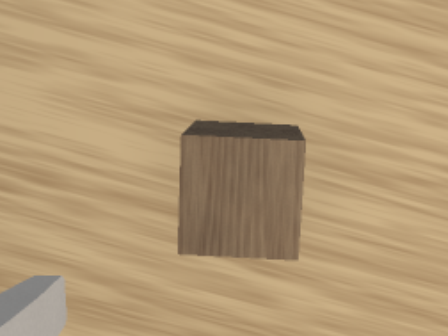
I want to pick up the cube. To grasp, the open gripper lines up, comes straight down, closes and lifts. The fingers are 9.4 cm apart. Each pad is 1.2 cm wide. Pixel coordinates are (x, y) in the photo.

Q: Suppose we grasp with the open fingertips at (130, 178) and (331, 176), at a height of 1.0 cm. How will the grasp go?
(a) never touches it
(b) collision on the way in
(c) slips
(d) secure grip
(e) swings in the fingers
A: d
